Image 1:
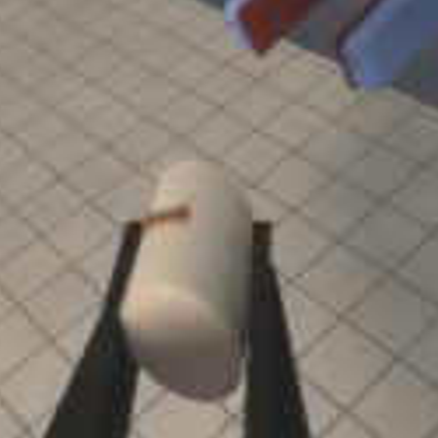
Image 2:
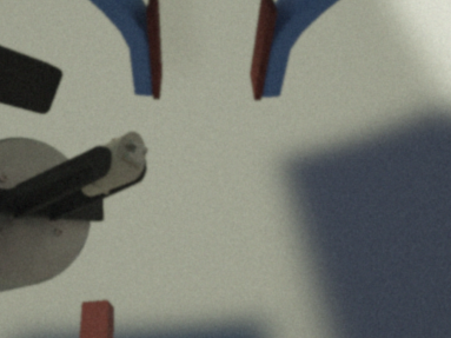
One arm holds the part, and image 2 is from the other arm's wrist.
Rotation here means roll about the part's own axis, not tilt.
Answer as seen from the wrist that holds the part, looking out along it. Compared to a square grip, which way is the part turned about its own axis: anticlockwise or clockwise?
Anticlockwise
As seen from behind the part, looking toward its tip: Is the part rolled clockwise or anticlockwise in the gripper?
Anticlockwise
